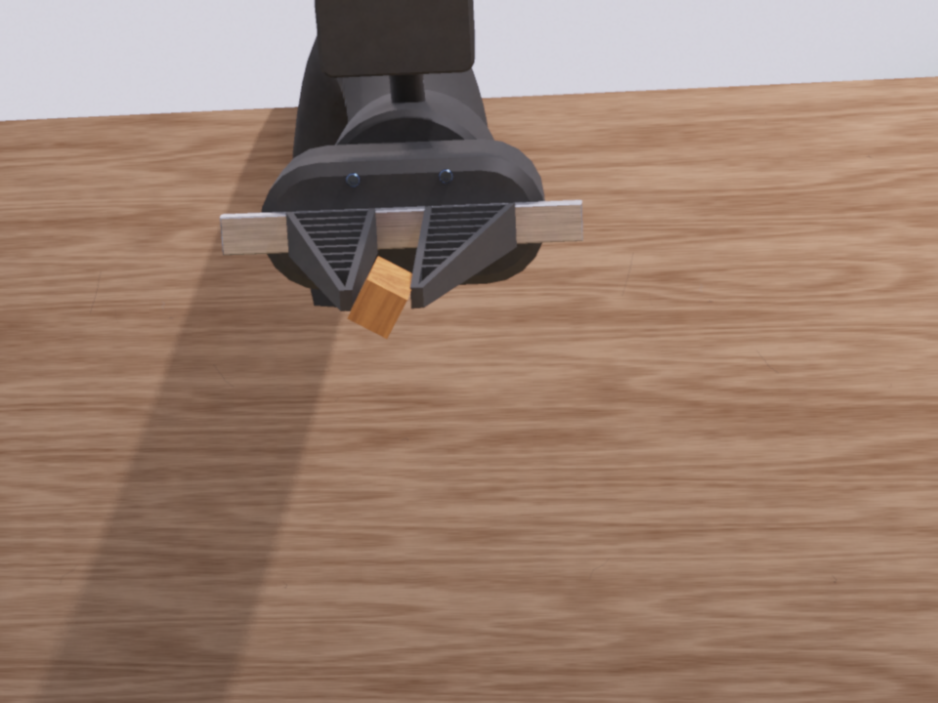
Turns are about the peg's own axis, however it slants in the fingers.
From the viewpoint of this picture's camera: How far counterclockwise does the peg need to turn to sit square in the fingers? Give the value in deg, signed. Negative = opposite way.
29.9
